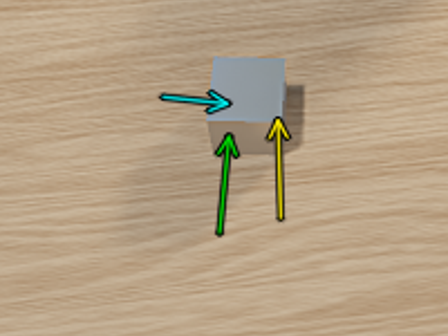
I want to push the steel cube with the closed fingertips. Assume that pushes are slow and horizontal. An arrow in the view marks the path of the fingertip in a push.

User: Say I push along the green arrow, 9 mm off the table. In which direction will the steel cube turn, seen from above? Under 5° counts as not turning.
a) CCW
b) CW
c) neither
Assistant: b
